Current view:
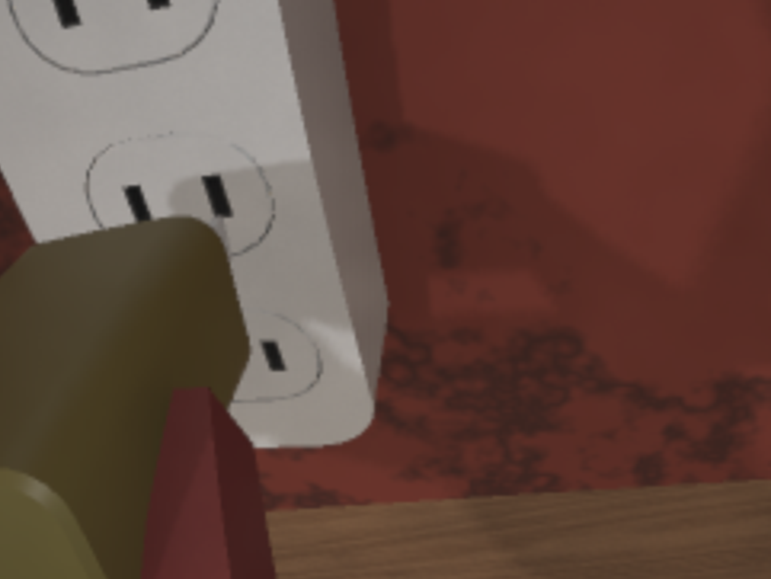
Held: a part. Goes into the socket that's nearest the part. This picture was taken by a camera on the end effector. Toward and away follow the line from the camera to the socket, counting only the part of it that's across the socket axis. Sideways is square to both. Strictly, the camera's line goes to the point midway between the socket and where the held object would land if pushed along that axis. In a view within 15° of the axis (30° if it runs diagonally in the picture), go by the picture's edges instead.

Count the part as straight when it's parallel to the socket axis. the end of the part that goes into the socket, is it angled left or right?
right
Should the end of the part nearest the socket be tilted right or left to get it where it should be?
left
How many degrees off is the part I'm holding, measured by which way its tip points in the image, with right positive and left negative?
8°
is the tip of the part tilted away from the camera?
yes
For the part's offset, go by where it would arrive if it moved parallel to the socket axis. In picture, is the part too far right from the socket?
Yes
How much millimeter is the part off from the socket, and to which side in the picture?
2.9 mm to the right
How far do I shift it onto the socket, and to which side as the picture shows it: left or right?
2.9 mm to the left
